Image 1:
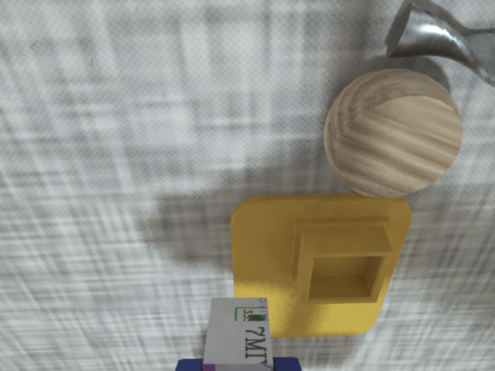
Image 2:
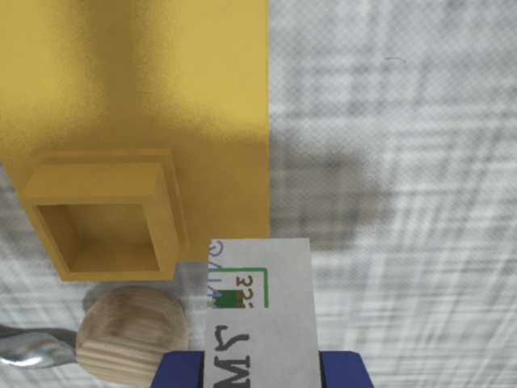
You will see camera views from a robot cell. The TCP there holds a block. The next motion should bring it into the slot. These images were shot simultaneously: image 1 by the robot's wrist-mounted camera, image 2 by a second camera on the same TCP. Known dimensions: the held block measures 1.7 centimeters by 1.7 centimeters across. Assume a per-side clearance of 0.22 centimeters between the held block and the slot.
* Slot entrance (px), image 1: (343, 279)
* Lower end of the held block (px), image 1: (239, 320)
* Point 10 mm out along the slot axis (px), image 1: (351, 306)
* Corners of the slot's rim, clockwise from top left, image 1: (314, 259), (383, 257), (370, 298), (308, 300)
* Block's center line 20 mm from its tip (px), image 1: (238, 367)
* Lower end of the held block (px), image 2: (259, 255)
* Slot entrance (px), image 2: (102, 242)
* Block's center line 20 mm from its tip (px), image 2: (261, 370)
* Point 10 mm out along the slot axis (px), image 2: (87, 279)
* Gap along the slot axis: 0.0098 m
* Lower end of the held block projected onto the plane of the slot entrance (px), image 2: (259, 219)
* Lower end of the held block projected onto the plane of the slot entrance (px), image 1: (239, 294)
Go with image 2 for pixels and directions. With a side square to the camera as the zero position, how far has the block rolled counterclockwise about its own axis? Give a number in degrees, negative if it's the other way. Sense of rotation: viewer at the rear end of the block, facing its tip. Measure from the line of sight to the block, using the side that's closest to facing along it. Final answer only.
-1
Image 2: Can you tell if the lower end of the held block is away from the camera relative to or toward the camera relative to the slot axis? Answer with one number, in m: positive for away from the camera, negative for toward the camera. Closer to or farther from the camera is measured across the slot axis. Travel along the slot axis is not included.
-0.0157
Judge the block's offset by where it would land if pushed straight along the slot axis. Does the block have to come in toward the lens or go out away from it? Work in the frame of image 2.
out
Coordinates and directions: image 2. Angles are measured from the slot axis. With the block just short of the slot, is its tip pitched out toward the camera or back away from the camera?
Out toward the camera
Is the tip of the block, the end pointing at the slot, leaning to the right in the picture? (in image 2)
No
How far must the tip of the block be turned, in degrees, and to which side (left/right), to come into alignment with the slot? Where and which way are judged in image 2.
6 degrees, right
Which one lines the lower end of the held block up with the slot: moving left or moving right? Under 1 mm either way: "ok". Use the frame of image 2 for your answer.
Left
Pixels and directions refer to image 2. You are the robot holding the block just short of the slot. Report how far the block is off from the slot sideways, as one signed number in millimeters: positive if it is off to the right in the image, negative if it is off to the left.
+31.1 mm
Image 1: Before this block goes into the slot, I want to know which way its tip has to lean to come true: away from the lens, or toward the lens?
Toward the lens
